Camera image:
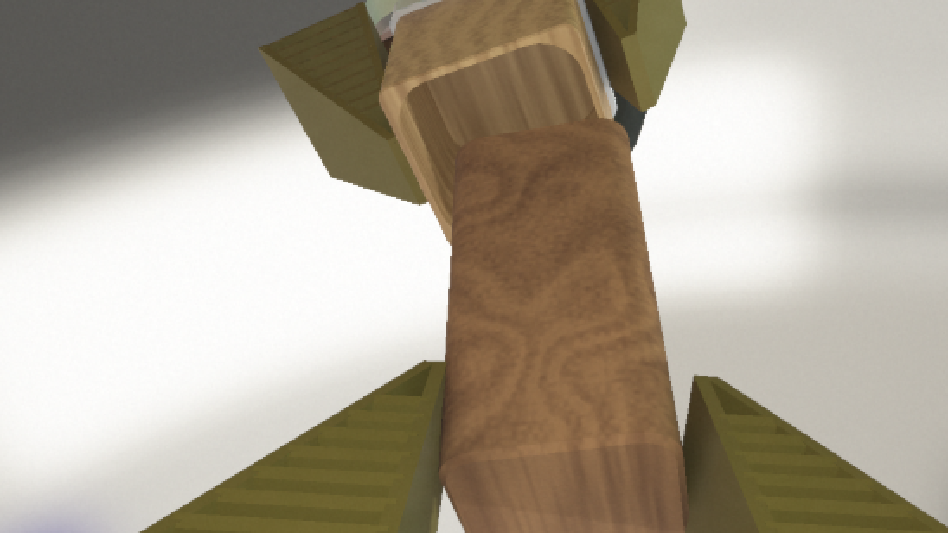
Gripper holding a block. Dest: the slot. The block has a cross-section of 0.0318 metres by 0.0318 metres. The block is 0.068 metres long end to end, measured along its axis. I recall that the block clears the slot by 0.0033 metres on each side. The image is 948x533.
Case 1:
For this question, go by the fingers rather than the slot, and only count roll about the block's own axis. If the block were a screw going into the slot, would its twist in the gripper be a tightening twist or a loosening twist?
It would be a loosening twist of 12 degrees.

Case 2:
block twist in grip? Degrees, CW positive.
-12°

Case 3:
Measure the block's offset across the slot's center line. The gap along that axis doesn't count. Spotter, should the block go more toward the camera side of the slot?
Yes

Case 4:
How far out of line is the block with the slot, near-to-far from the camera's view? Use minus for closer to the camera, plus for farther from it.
+1.1 mm

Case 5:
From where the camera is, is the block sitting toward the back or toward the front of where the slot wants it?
back

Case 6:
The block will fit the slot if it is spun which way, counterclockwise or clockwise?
counterclockwise

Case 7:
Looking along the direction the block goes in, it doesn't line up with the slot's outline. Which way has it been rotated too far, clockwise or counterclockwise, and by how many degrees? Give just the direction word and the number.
clockwise 9

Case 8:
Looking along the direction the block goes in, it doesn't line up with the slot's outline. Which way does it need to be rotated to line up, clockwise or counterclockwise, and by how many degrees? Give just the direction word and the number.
counterclockwise 9

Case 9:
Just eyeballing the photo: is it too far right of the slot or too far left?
It's too far right.

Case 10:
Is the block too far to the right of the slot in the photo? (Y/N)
Y

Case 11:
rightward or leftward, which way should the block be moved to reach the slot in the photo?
leftward

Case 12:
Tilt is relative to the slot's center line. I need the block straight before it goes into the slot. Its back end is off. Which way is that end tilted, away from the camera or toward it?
Away from the camera.
